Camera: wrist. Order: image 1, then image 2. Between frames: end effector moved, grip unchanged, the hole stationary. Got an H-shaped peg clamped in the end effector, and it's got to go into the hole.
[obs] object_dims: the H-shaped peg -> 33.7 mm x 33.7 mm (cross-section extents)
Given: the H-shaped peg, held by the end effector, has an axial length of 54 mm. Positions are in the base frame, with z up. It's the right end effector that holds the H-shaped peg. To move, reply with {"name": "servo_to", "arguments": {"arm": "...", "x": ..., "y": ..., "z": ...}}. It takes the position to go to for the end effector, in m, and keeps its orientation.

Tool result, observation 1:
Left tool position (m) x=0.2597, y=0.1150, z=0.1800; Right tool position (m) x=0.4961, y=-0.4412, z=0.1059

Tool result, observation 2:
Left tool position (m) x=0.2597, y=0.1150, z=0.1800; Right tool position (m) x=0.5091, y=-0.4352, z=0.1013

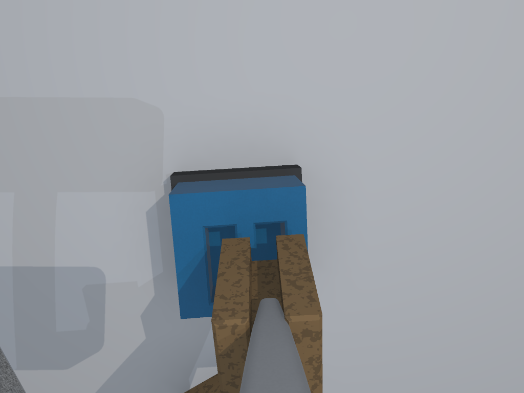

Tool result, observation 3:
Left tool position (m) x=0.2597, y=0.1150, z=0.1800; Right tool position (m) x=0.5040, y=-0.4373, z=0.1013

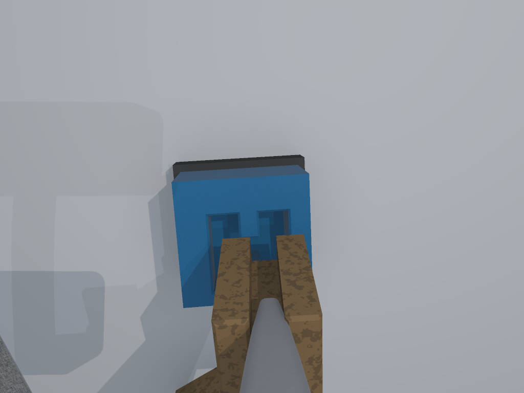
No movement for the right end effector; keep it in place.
{"name": "servo_to", "arguments": {"arm": "right", "x": 0.5040, "y": -0.4373, "z": 0.1013}}
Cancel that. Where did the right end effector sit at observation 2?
x=0.5091, y=-0.4352, z=0.1013
